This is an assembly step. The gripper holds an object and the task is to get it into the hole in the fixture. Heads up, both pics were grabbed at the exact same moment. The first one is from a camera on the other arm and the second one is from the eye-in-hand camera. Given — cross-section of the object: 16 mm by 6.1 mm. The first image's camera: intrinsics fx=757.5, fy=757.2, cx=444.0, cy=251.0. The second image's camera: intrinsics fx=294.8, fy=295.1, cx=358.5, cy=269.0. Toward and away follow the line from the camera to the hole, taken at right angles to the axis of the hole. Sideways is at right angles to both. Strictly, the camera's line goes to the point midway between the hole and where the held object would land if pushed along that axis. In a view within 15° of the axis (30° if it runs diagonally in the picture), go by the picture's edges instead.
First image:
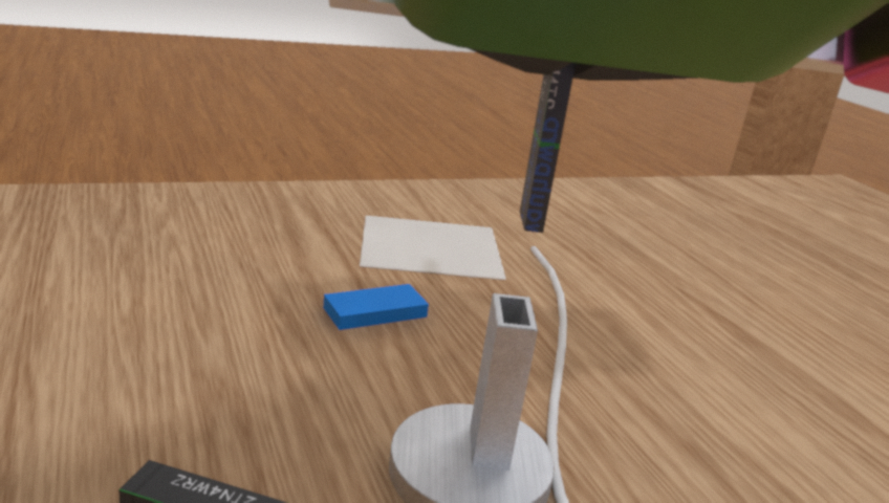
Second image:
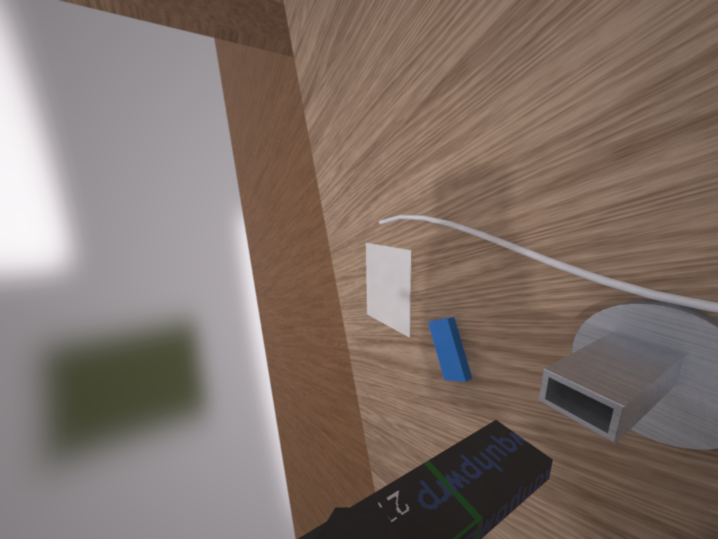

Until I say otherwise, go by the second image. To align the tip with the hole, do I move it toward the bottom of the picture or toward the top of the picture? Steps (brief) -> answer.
Tip at (521, 446), hole at (576, 403)
Gap along the axis ≈ 32.7 mm
Pushed straight in, it lands at (578, 405)
Its miss has a component of 3.0 px toward the bottom of the picture
Scale that way ≈ 3.89 px/mm
Offset = 3.0 / 3.89 = 0.8 mm
=> Up
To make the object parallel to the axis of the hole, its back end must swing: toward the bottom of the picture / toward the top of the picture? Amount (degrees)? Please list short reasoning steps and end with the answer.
Tip at (521, 446)
30 mm back along its center line: (444, 502)
If it were straight, that would be at (444, 502)
The difference has a component of 0.1 px toward the bottom of the picture
At about 5.69 px/mm, that's 0.1 / 5.69 = 0.0 mm
Its back end leans asin(0.0 / 30) = 0° that way
=> 0 deg
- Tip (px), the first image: (530, 222)
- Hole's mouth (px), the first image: (514, 310)
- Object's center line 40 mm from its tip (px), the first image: (553, 100)
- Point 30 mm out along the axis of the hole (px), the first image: (529, 229)
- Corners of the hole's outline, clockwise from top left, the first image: (499, 296), (524, 299), (530, 326), (503, 323)
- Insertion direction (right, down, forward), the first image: [-0.12, 0.91, 0.41]
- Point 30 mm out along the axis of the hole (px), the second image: (524, 440)
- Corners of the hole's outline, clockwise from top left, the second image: (548, 376), (613, 408), (607, 433), (544, 398)
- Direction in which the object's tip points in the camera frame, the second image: [0.86, -0.12, 0.50]
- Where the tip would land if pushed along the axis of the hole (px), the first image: (514, 311)
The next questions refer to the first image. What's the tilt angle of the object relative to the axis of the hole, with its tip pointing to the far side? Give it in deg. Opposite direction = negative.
0
